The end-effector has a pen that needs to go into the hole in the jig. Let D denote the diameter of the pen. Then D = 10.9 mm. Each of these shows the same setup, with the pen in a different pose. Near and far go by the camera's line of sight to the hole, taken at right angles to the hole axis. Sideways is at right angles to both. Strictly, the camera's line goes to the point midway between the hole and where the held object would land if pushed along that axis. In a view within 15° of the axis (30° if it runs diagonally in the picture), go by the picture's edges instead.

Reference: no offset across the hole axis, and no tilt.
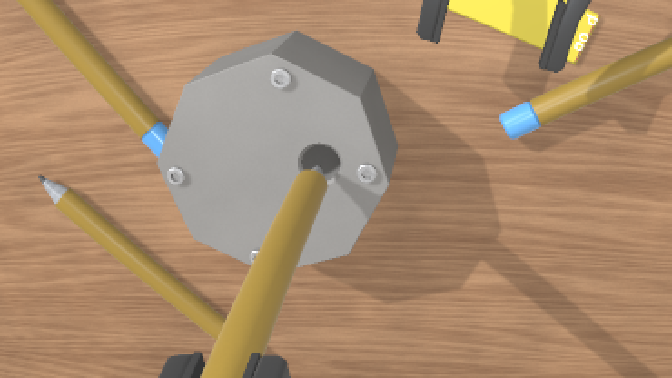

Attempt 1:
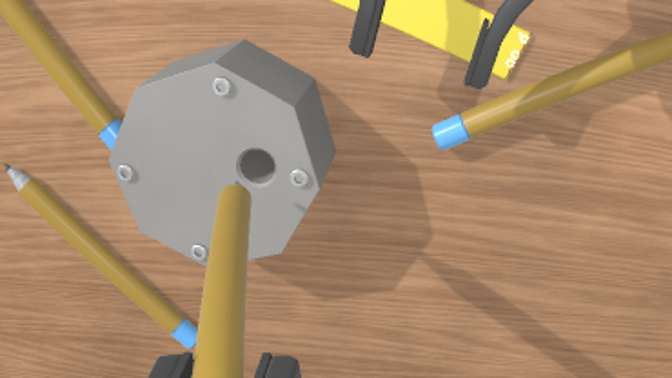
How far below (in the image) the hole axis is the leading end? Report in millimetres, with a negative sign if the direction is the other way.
-1
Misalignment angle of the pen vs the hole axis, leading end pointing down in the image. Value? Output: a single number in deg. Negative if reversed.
2

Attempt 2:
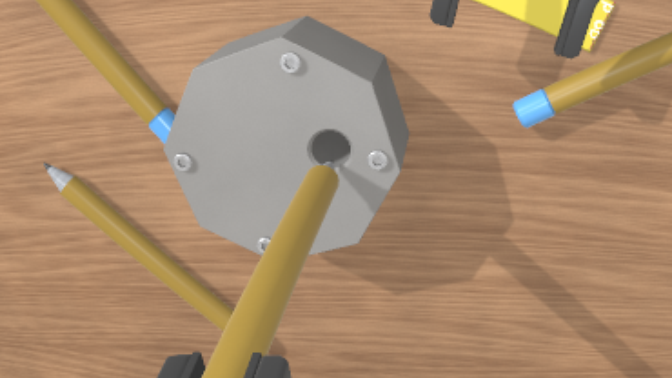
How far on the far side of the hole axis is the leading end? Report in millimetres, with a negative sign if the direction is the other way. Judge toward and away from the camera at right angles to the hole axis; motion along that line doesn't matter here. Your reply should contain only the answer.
3
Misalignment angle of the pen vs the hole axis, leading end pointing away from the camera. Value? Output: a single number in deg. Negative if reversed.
-1

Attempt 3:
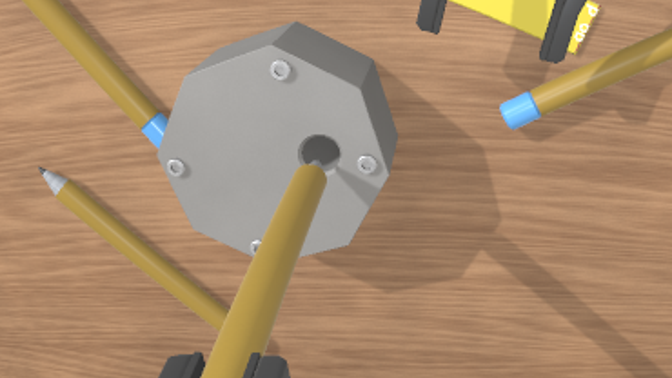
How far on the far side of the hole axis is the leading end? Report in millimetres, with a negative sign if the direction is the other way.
0
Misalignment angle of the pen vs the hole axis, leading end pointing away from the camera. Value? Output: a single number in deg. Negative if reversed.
0

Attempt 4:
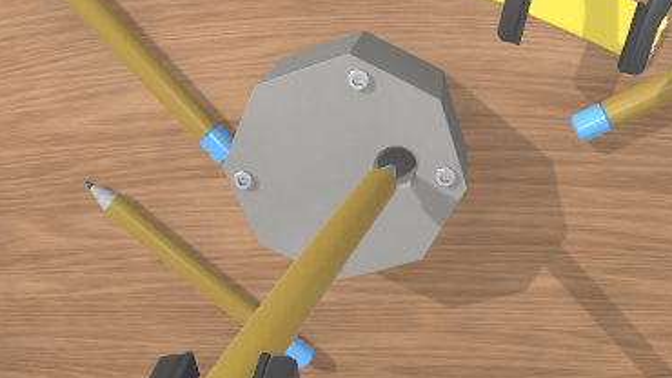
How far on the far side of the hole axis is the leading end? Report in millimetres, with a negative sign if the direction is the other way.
-2
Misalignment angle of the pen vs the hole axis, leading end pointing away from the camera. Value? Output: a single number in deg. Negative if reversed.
-4

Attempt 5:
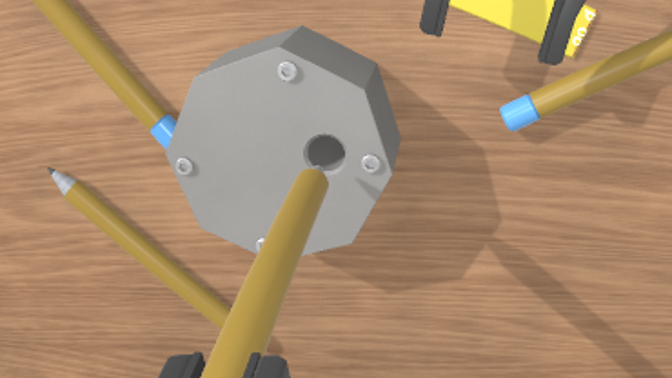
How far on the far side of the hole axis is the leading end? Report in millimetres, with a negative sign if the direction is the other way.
0
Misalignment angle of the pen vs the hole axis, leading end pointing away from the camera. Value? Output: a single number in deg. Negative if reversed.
0

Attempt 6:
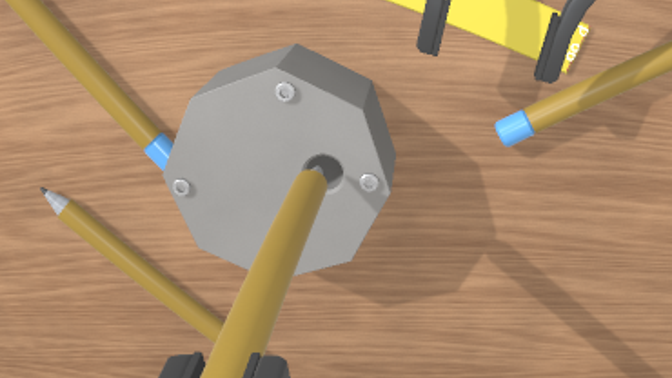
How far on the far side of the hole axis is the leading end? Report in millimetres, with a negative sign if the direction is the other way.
-6

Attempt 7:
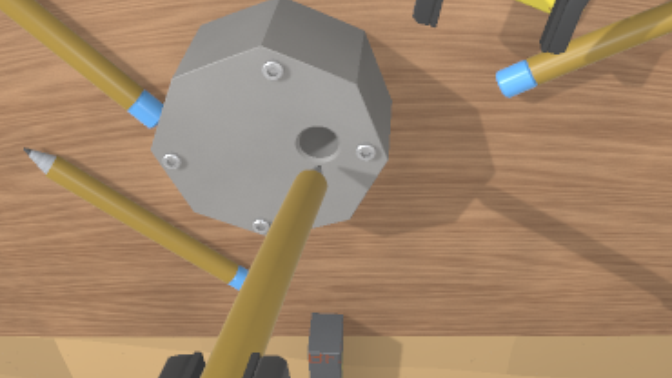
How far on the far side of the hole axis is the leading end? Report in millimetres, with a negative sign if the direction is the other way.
5
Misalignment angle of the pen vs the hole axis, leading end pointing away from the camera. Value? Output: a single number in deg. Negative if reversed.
15
